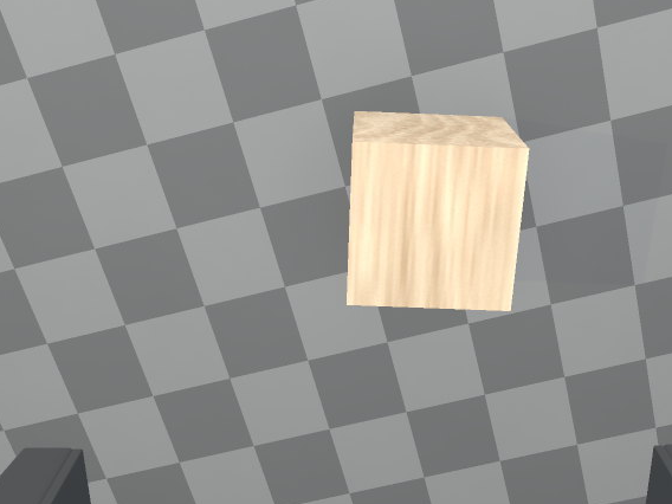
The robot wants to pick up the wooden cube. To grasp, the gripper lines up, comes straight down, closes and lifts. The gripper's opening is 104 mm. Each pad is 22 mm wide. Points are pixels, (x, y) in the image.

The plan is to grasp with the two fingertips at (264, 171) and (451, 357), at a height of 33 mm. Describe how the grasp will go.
It slips out as the fingers close.
